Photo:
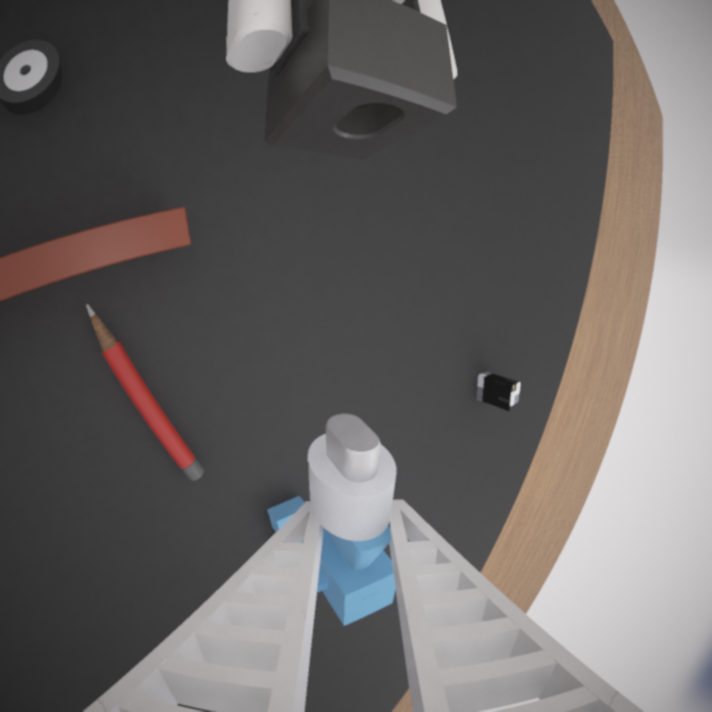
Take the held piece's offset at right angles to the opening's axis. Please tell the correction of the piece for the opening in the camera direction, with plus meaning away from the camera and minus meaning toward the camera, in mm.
-4 mm
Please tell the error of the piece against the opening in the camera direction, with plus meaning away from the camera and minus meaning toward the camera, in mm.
+4 mm
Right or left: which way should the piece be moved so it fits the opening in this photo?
right
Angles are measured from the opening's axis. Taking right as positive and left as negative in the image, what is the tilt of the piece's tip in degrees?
3°
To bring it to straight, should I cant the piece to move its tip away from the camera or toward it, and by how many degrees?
Tip away from the camera, 17°
